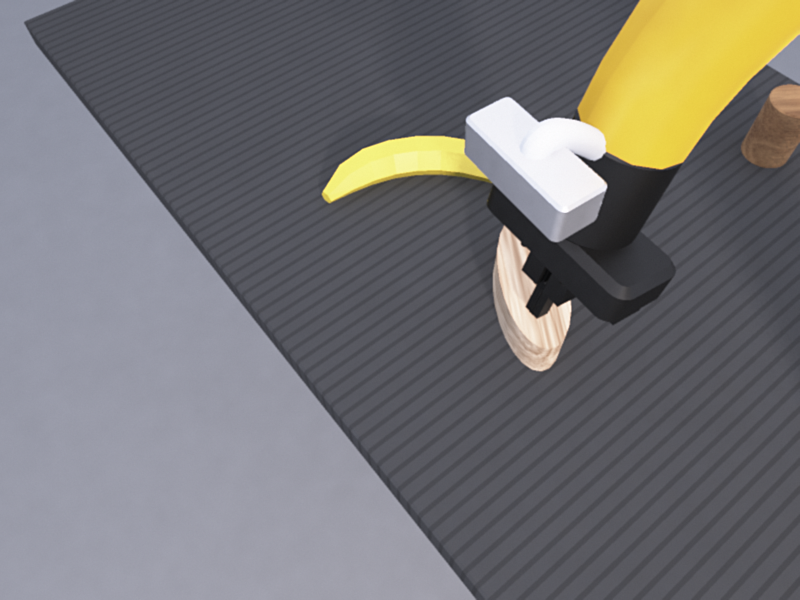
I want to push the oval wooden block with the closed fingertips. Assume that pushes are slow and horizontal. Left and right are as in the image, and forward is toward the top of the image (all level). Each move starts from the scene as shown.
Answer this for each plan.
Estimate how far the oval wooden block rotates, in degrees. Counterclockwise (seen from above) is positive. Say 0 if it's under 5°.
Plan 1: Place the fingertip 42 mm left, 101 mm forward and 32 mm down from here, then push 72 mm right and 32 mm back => -44
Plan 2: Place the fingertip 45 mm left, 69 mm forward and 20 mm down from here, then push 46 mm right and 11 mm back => -28
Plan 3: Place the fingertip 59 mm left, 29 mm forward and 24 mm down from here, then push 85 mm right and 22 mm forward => -51
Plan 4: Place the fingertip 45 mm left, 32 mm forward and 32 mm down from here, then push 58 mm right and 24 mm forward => -47
